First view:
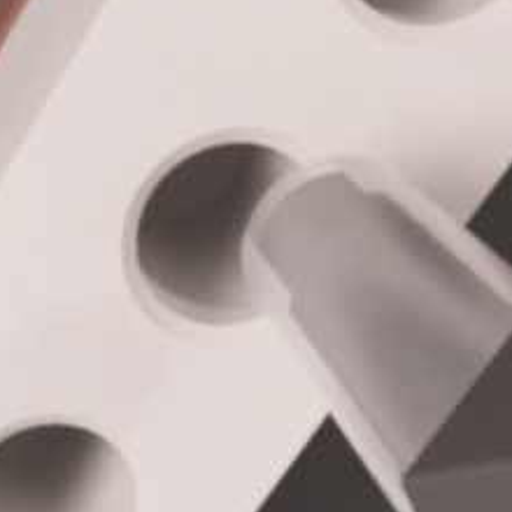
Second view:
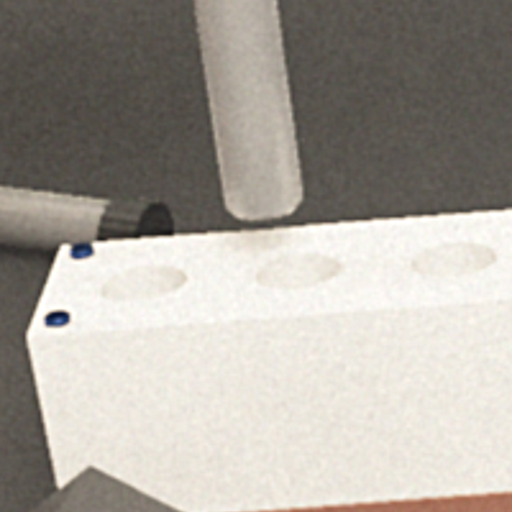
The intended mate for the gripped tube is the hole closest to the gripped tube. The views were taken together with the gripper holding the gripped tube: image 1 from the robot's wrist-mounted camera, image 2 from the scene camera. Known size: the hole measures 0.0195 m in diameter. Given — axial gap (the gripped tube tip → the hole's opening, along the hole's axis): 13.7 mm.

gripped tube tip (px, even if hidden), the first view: [330, 243]
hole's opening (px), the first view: [232, 240]
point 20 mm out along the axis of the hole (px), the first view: [272, 296]
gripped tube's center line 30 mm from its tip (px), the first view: [419, 342]
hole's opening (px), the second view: [298, 265]
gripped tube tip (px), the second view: [265, 204]
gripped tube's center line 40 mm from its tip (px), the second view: [240, 37]
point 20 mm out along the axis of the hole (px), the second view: [286, 184]
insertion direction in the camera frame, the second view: [0.07, 0.89, 0.45]
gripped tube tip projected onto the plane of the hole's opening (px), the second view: [272, 259]
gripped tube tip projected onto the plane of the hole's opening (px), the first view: [299, 208]
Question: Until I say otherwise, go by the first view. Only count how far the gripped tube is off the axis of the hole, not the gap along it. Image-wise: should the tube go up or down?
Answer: Down
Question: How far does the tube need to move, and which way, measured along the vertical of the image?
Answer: 3.4 mm toward the bottom
